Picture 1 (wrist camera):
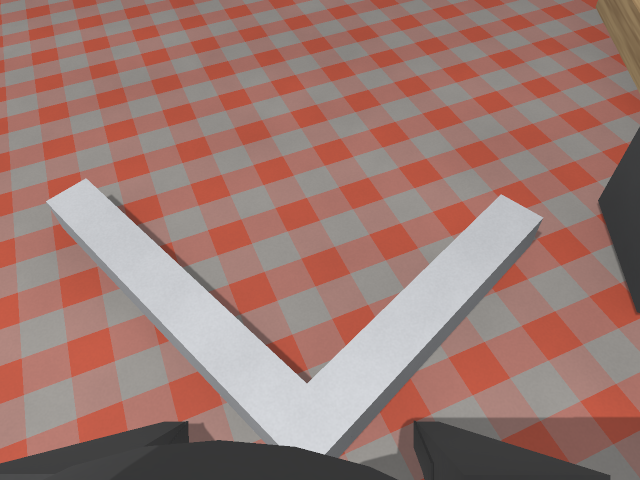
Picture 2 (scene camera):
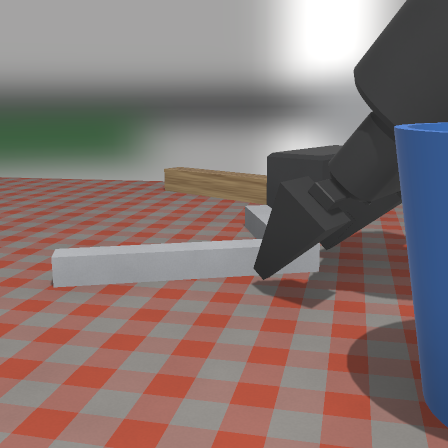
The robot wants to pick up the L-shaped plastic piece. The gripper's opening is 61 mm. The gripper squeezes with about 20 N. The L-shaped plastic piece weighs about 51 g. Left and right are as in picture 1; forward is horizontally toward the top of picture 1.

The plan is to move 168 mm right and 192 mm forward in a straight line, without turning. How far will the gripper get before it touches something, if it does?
About 12 mm
